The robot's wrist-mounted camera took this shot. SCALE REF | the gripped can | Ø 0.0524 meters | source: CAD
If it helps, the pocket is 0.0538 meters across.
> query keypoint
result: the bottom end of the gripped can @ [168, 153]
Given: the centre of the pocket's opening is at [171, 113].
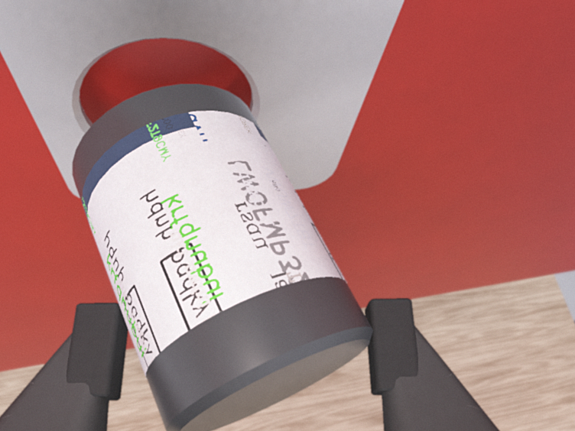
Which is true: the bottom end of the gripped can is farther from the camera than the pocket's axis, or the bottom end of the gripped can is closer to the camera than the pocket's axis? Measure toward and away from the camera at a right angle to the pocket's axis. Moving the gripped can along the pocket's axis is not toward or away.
Closer

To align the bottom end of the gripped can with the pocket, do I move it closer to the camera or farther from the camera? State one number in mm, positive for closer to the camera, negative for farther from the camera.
-9.8

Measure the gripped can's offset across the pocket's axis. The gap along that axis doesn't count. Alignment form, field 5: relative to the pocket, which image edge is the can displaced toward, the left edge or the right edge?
Left edge

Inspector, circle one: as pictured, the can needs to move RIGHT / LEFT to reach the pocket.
Right

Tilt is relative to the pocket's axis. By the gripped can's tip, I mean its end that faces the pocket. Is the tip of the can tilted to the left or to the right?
The tip is tilted to the left.
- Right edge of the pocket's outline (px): [253, 109]
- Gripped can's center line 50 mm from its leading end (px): [238, 305]
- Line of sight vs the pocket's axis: 49°
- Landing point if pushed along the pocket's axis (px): [160, 90]
